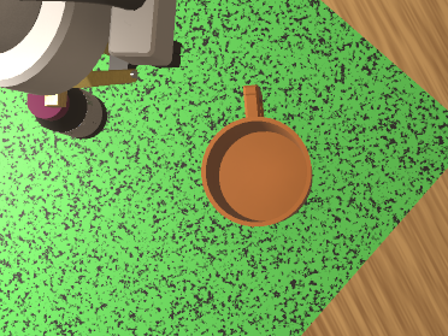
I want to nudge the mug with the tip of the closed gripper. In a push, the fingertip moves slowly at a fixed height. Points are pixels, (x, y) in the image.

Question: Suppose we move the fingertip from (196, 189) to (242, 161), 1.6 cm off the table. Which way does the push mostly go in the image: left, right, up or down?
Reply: right

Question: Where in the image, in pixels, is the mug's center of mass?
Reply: (260, 167)

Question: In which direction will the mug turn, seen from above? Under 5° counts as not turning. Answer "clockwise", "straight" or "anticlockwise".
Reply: clockwise
